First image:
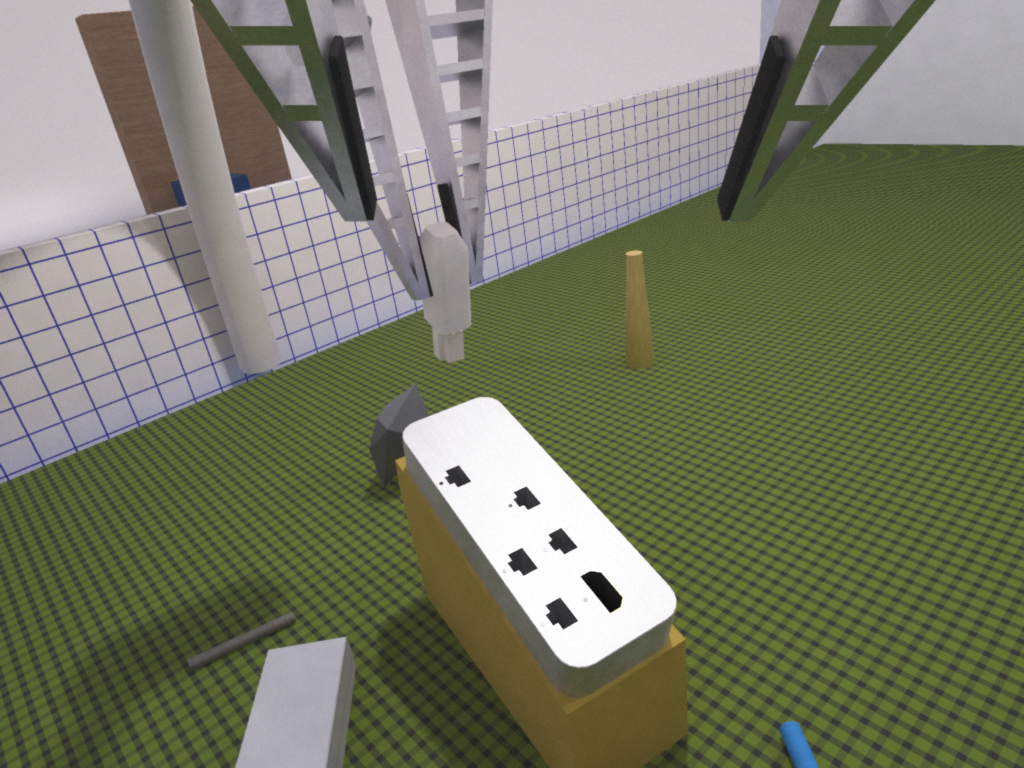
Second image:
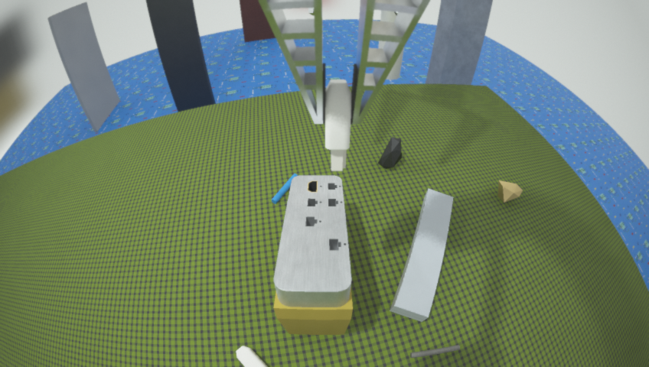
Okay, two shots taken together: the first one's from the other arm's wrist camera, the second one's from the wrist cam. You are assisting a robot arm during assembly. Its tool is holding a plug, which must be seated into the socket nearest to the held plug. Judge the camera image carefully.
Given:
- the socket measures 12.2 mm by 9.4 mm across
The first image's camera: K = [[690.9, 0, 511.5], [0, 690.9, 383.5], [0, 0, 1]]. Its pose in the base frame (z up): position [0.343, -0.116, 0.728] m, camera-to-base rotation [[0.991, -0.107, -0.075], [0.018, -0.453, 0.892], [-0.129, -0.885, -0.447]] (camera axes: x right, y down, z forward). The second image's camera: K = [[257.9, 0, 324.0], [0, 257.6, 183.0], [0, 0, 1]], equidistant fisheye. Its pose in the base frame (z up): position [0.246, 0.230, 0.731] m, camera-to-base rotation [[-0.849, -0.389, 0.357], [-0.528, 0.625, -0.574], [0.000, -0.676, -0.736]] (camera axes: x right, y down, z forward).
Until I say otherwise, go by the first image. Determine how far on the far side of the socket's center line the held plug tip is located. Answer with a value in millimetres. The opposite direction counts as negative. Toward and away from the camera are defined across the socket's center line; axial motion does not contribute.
0
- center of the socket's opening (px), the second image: (333, 244)
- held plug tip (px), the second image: (336, 166)
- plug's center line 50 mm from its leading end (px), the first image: (441, 236)
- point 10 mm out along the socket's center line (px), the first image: (457, 460)
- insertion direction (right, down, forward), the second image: [0.00, 0.84, 0.54]
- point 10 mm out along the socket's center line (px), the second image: (334, 235)
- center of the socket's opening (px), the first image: (458, 476)
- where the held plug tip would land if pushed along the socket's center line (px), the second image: (333, 244)
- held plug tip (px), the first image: (449, 353)
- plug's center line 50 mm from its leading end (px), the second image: (338, 85)
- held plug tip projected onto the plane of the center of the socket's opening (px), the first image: (458, 476)
